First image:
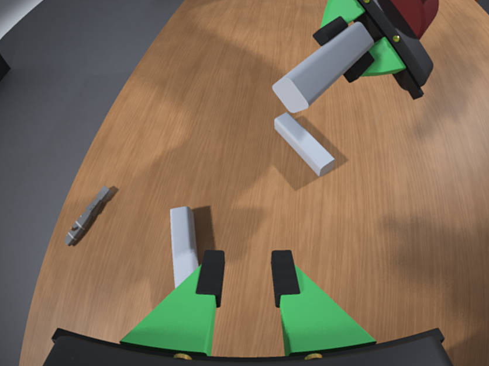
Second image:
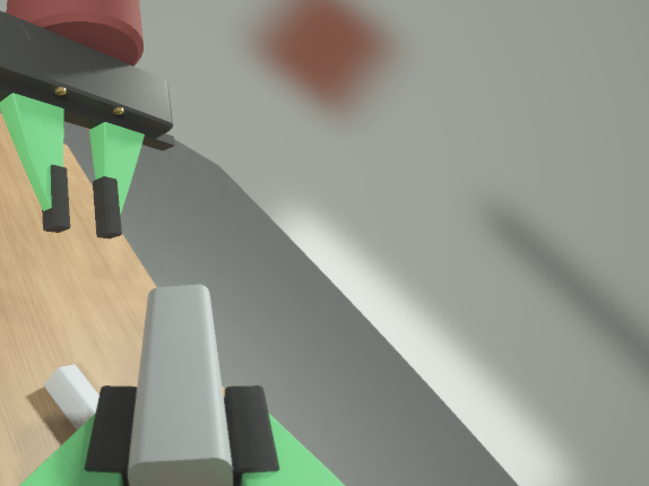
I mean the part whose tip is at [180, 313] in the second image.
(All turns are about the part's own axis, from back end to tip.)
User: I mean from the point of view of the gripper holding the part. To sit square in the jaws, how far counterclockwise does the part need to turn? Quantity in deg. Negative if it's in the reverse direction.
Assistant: -5
